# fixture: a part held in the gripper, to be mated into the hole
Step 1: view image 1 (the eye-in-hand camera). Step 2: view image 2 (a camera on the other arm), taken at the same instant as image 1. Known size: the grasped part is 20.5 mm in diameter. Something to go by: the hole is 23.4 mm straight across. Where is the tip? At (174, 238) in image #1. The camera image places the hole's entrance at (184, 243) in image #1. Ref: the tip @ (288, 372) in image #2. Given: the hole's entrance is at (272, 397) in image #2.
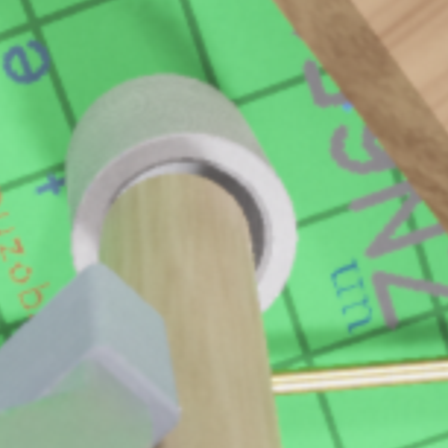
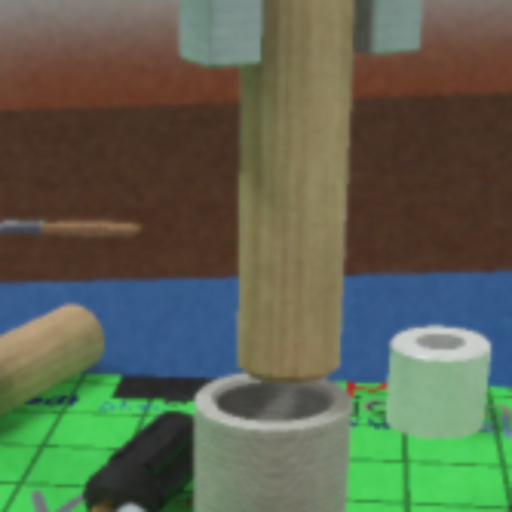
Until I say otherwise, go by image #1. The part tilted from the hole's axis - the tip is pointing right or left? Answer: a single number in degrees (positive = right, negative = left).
5
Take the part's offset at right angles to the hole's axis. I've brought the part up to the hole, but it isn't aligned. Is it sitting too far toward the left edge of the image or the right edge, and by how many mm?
The left edge, 1.1 mm
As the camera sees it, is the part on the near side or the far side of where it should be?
the near side
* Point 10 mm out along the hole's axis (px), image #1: (191, 266)
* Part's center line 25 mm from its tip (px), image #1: (175, 309)
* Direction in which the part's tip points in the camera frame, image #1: [0.06, -0.39, 0.92]
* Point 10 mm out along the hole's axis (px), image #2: (273, 351)
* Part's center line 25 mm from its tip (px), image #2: (291, 249)
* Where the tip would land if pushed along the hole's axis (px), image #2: (287, 396)
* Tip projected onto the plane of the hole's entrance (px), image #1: (171, 227)
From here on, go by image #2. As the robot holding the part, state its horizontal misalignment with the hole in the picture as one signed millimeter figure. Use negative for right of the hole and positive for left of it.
-3.0 mm
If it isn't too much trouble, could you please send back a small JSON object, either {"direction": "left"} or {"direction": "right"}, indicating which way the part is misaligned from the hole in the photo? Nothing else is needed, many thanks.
{"direction": "right"}
